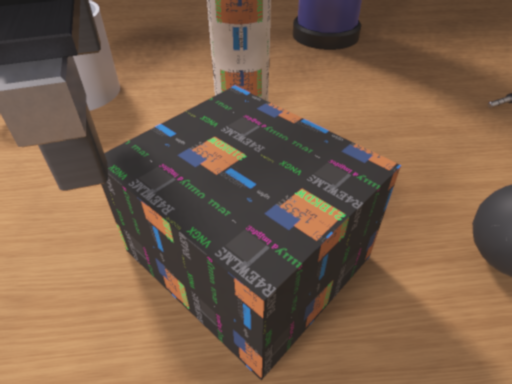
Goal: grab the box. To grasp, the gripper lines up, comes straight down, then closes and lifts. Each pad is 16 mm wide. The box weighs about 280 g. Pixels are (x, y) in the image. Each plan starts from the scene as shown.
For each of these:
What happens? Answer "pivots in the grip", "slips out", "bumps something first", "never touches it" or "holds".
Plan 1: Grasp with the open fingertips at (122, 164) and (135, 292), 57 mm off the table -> slips out
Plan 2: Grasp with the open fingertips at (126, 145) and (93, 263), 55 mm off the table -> slips out
